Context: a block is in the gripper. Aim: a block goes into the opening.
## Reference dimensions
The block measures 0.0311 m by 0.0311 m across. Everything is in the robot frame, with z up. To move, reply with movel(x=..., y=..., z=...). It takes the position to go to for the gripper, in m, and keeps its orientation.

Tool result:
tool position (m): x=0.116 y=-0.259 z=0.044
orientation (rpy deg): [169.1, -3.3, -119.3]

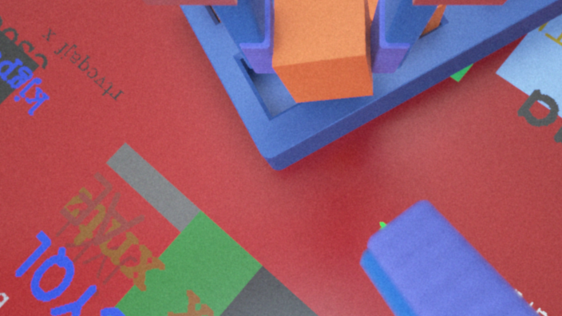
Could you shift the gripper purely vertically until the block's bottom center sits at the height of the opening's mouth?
movel(x=0.116, y=-0.259, z=0.032)
